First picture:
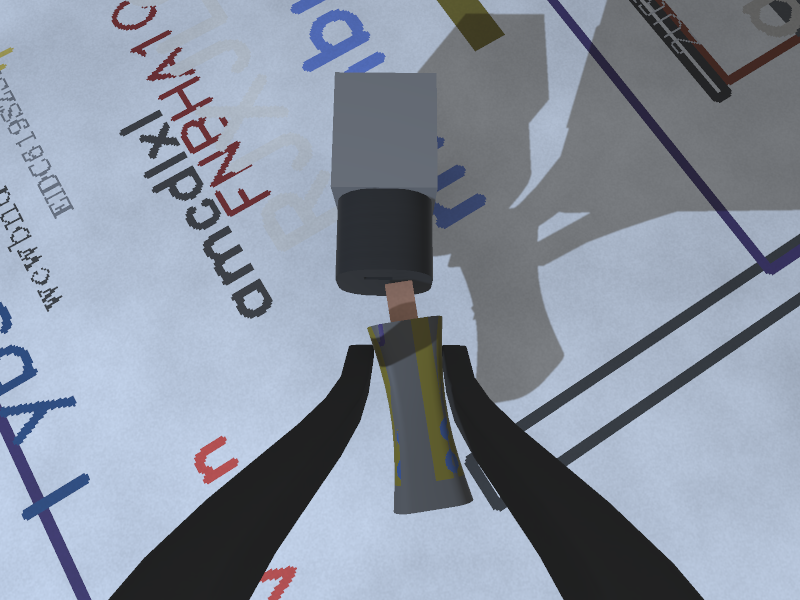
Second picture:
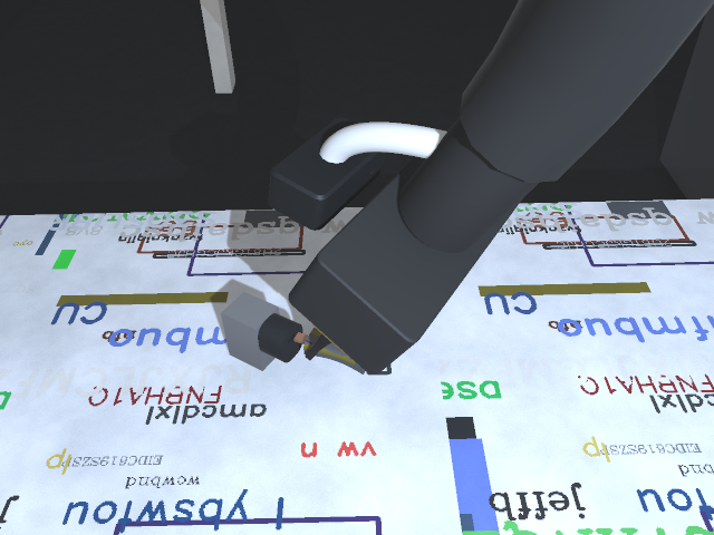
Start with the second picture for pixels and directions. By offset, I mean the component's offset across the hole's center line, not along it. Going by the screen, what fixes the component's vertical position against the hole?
Bring it lower
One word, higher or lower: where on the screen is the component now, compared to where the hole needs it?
higher
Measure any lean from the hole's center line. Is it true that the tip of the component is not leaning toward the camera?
No
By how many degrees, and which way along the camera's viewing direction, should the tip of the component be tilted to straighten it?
8° away from the camera
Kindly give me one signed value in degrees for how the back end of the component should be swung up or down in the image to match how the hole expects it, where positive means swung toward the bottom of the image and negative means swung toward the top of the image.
+6°
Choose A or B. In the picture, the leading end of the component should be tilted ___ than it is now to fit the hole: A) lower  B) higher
B
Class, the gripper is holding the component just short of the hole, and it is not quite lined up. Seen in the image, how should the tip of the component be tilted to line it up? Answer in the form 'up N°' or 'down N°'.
up 6°
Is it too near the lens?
No
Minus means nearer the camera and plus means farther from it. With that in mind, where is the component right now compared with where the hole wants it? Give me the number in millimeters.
+4.2 mm
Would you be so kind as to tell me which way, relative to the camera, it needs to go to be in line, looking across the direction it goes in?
Toward the camera
